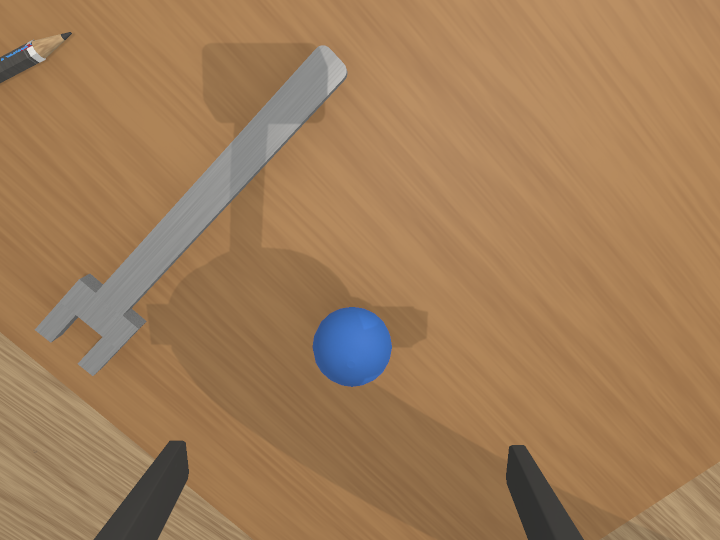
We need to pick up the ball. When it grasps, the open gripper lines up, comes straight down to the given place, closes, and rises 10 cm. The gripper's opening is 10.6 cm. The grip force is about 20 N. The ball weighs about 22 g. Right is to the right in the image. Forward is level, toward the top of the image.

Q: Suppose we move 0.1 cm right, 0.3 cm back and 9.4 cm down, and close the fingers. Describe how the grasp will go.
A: It's held firmly, and lifts cleanly.

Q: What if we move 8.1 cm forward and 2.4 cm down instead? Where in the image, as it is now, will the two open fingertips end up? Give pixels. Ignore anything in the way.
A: (187, 203) and (507, 206)

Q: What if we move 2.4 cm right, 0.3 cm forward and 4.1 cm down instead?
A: (281, 386) and (540, 389)

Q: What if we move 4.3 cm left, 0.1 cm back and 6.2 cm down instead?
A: (142, 370) and (374, 373)

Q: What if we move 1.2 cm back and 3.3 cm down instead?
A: (219, 429) and (482, 433)
